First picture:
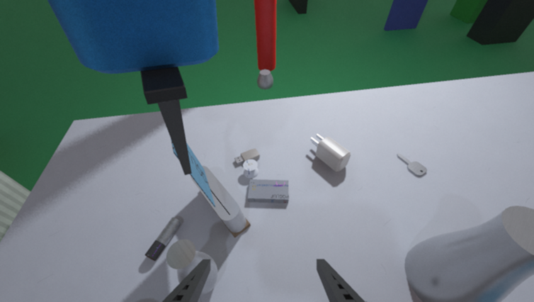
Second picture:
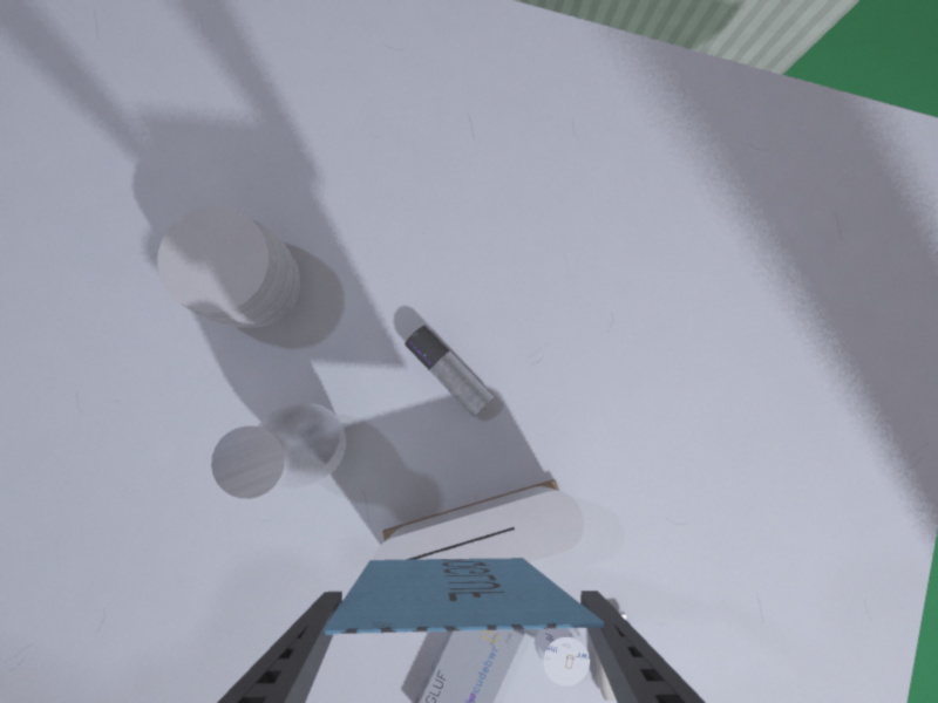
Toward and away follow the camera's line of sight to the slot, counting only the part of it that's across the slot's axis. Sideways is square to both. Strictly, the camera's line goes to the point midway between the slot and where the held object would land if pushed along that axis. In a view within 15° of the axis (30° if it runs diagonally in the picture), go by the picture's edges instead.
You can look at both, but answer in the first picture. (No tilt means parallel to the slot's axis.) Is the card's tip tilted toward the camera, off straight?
Yes.

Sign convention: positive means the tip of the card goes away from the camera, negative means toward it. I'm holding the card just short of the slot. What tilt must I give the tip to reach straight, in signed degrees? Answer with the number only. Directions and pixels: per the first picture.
5

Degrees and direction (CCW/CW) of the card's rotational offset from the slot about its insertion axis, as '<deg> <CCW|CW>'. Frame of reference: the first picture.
16 CW

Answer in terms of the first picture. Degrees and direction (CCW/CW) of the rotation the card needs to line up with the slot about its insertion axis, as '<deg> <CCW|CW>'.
16 CCW

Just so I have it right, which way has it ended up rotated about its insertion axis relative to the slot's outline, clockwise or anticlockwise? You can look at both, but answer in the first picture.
Clockwise
